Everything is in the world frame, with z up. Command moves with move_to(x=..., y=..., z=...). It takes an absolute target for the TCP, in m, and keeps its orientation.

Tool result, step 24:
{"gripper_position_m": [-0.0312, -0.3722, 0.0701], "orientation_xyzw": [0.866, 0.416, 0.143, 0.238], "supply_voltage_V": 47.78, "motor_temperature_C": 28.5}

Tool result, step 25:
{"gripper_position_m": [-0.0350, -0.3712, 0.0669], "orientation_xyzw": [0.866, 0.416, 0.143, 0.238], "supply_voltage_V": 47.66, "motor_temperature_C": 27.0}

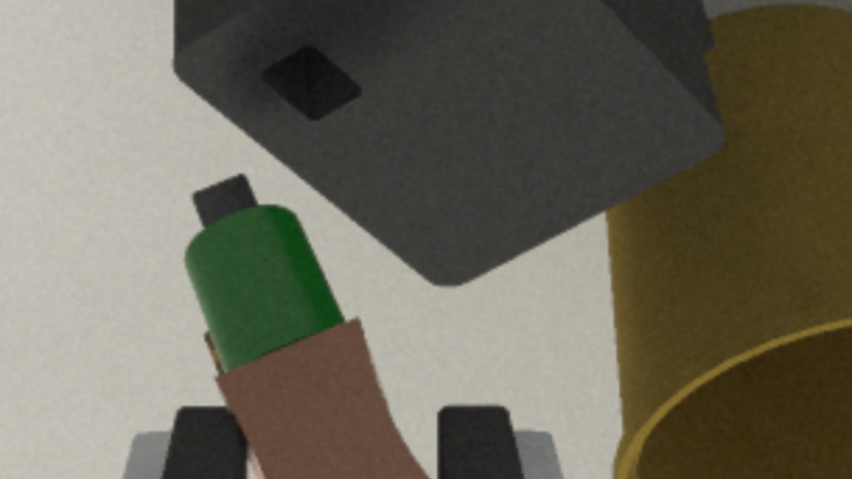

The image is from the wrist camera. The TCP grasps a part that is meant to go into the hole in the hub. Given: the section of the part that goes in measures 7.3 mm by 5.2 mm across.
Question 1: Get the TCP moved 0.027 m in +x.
move_to(x=-0.0080, y=-0.3712, z=0.0669)
